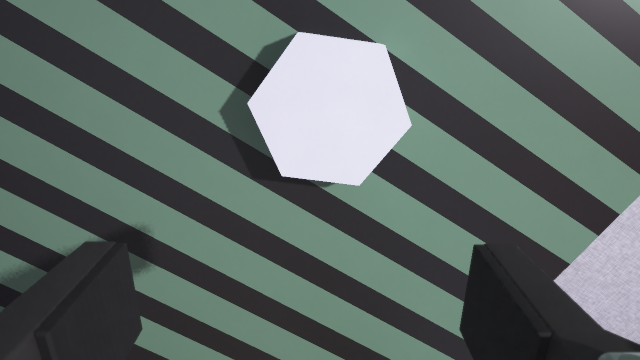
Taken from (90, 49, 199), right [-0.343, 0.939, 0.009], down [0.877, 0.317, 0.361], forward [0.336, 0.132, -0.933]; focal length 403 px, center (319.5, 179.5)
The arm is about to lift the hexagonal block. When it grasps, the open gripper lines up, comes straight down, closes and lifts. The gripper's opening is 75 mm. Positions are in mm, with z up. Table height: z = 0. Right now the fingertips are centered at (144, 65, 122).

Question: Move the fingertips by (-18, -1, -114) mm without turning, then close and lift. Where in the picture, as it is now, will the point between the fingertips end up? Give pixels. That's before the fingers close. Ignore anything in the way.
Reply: (319, 110)

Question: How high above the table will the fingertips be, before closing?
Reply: 8 mm

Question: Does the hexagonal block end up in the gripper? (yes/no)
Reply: no

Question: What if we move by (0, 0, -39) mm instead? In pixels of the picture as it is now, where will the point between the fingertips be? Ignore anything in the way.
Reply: (305, 212)

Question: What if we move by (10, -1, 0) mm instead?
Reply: (282, 320)
